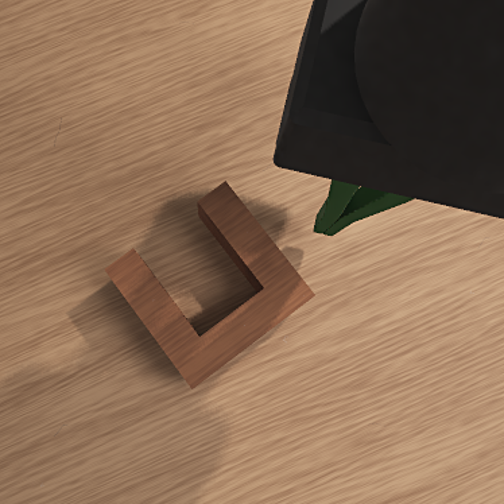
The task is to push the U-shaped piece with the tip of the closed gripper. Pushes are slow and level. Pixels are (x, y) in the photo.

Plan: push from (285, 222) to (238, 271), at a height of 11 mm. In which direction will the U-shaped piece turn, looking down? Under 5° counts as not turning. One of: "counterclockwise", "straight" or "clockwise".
straight
